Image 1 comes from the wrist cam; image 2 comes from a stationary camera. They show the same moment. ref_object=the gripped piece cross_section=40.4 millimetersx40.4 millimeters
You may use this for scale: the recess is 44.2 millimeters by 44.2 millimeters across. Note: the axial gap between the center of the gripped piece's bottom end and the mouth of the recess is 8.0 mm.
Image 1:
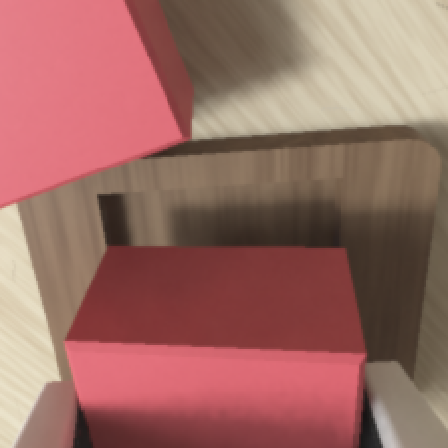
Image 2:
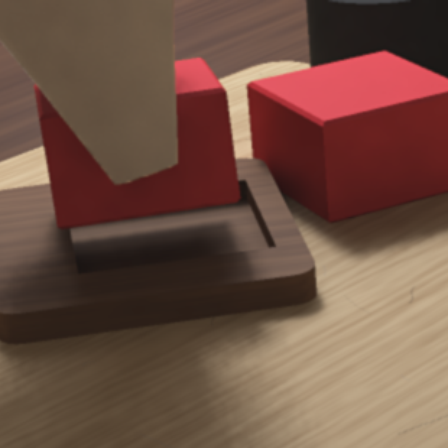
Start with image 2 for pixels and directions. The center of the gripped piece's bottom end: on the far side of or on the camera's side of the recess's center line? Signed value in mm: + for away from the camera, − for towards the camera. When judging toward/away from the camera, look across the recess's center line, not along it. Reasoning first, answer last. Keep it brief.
Image 2: leading end at [142, 194], recess at [166, 224]
Image 1: leading end at [227, 332], recess at [224, 286]
Let g be the gap along the axis, d the offset away from image 2's camera, and s the offset to the right in image 2
s ≈ -4.8 mm
In image 2 it looks 7.2 mm out along the axis: 0.93 g + 0.37 d = 7.2
In image 1 it looks 0.2 mm across the axis (right is positive): -1.0 d + 0.06 s = 0.2
Solving: g = 7.9 mm, d = -0.5 mm
=> -0.5

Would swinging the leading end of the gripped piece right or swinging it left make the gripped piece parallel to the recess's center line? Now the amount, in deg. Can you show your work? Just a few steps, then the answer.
Leading end at [142, 194]
10 mm back along its center line: [135, 152]
If it were straight, that would be at [137, 153]
The difference has a component of 1.4 px left
At about 4.42 px/mm, that's 1.4 / 4.42 = 0.3 mm
Its rear end leans asin(0.3 / 10) = 2° that way, so its leading end points right
=> left, 2°

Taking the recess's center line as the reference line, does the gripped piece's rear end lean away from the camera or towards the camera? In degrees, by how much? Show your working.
Leading end at [142, 194]
10 mm back along its center line: [135, 152]
If it were straight, that would be at [137, 153]
The difference has a component of 1.6 px away from the camera
At about 1.47 px/mm, that's 1.6 / 1.47 = 1.1 mm
Its rear end leans asin(1.1 / 10) = 6° that way, so its leading end points towards the camera
=> away, 6°
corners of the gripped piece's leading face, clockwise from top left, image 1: [114, 247], [338, 249], [330, 409], [141, 397]
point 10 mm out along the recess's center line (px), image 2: [161, 183]
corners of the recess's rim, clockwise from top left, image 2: [65, 203], [245, 179], [276, 246], [78, 273]
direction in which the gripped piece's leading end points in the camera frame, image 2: [0.12, 0.92, 0.36]
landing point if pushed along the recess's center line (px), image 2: [145, 227]
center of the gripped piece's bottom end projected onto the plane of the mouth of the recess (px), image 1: [226, 305]

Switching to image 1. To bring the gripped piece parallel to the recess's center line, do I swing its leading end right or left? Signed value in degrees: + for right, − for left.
-6

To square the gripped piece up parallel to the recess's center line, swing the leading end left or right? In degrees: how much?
left, 6°
